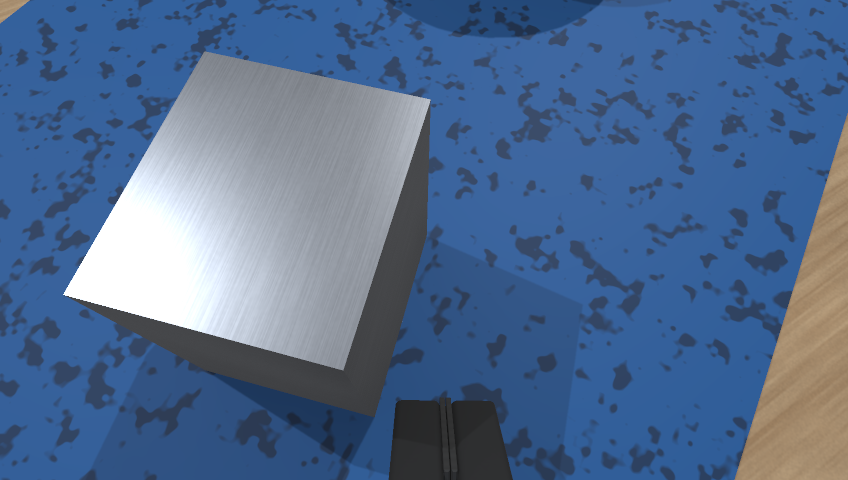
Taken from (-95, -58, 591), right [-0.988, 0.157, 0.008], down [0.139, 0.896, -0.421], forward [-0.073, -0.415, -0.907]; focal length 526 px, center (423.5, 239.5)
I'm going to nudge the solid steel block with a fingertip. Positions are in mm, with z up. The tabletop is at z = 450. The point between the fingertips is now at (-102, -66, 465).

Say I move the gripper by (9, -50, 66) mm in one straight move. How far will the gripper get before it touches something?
About 18 mm

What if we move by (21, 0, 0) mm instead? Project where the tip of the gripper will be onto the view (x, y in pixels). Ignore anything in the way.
(350, 455)

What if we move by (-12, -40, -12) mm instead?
(460, 282)

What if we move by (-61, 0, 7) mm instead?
(719, 390)
